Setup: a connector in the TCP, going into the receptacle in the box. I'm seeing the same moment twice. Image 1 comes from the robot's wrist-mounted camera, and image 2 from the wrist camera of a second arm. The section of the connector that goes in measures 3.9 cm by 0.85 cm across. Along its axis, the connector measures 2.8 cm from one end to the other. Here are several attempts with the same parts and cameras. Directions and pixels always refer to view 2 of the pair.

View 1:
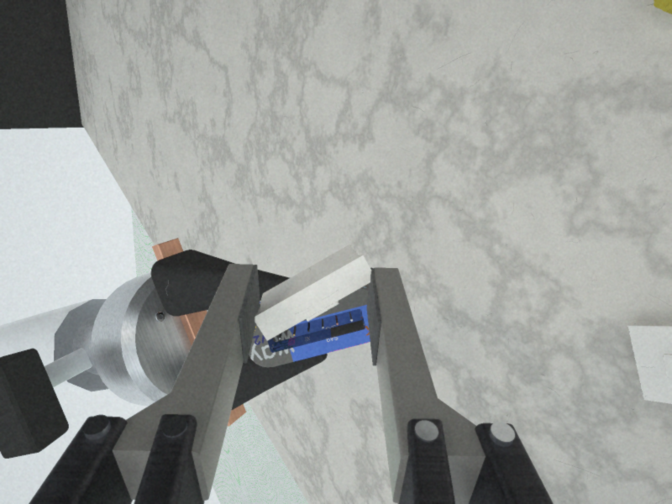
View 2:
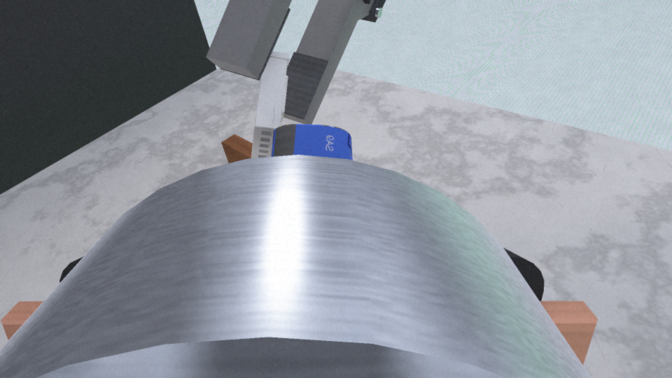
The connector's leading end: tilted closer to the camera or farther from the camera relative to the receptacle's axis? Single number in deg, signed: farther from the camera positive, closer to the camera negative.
-2.7
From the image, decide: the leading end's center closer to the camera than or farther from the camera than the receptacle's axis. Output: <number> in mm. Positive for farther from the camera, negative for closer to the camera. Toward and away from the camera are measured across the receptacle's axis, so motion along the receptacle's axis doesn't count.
+7.8
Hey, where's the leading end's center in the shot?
(263, 148)

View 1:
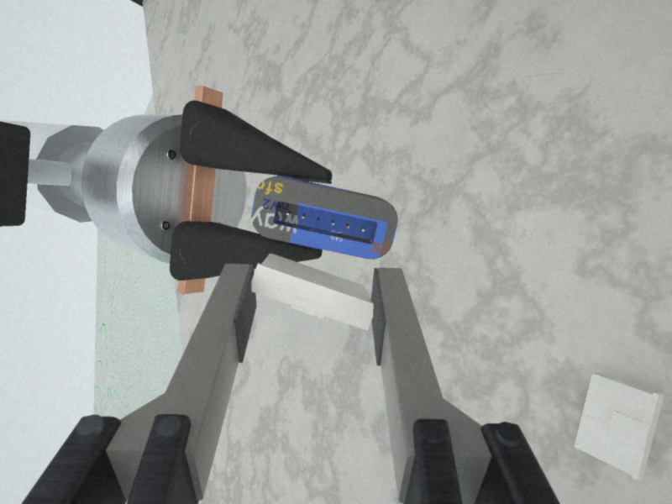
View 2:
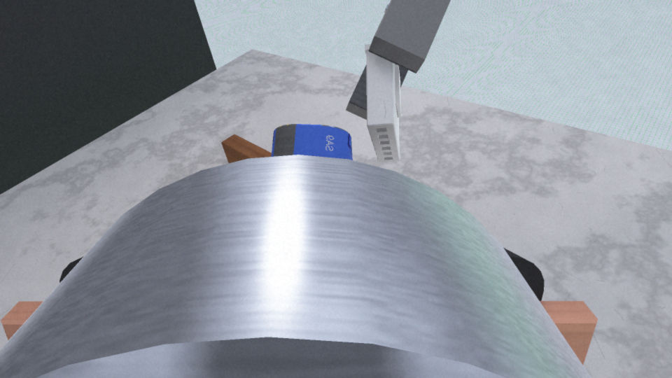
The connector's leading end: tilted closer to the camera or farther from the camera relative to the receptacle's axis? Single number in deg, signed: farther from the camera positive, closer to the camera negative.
-0.8
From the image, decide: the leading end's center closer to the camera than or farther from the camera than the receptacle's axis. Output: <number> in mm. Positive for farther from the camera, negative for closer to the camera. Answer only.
-0.4
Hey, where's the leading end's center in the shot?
(385, 145)

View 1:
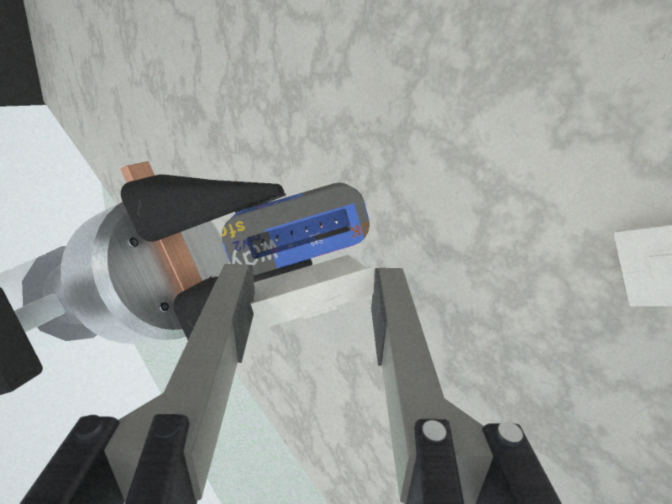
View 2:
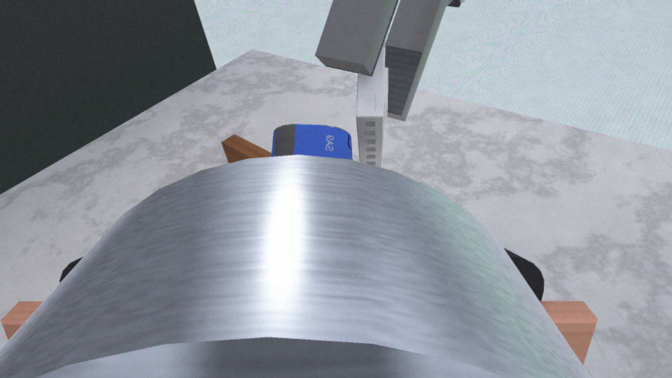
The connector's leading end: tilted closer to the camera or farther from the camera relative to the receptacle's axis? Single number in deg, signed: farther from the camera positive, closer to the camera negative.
-7.6
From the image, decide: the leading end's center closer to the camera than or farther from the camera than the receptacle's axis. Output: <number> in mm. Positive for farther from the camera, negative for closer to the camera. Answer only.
-4.2
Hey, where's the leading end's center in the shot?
(370, 145)

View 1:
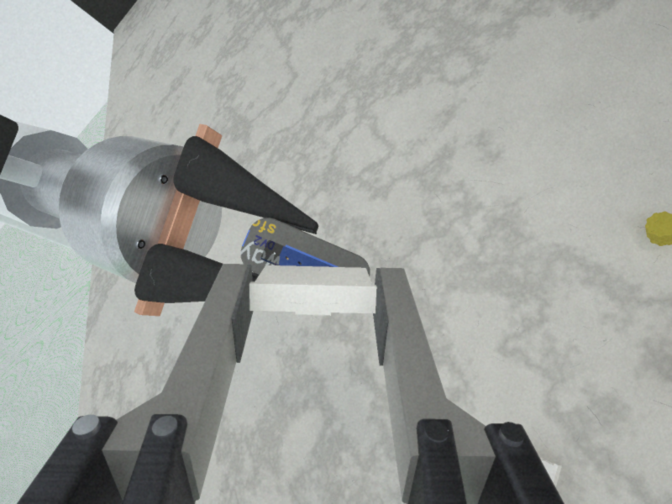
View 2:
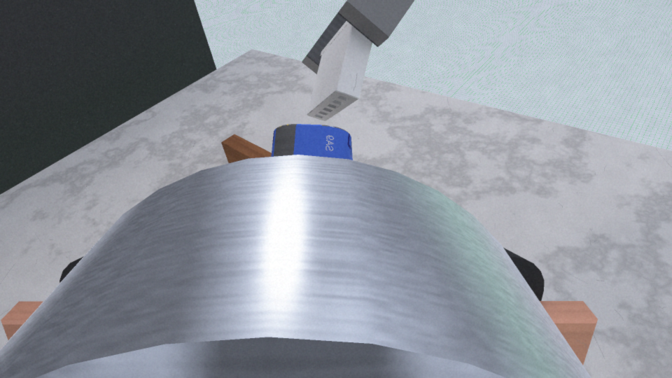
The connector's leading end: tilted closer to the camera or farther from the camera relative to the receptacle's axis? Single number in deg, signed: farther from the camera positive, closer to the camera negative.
+6.4
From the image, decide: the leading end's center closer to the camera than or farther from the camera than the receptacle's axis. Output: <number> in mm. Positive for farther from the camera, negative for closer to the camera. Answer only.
+1.8
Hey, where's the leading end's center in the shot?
(330, 108)

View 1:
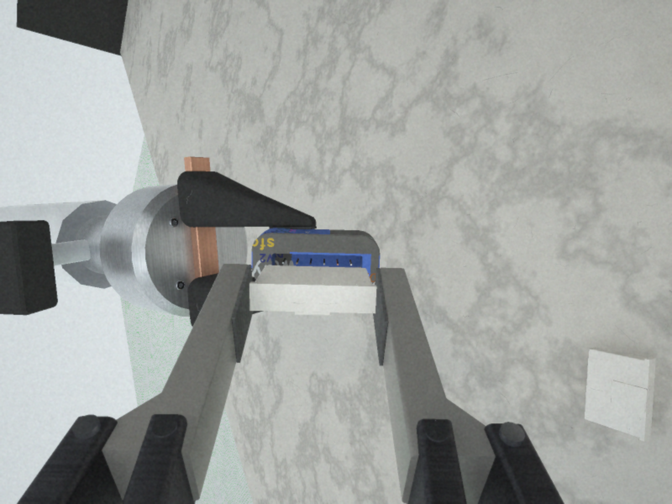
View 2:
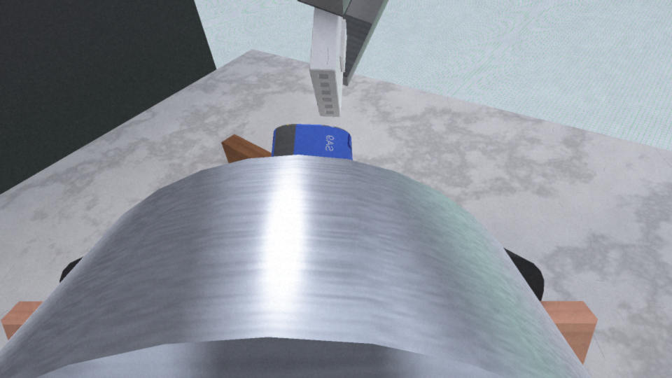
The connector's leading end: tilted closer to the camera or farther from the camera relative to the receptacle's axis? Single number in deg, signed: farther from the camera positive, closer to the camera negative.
0.0
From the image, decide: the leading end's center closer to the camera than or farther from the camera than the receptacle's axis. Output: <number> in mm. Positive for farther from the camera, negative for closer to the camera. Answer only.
0.0
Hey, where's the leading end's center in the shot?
(326, 96)
